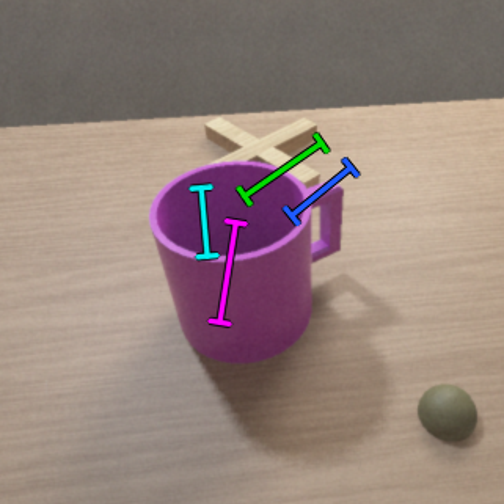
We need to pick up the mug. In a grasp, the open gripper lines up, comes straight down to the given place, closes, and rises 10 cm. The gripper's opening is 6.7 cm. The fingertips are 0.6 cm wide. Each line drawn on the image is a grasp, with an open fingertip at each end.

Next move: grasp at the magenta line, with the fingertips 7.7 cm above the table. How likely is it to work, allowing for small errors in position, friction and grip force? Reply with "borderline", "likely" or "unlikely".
likely
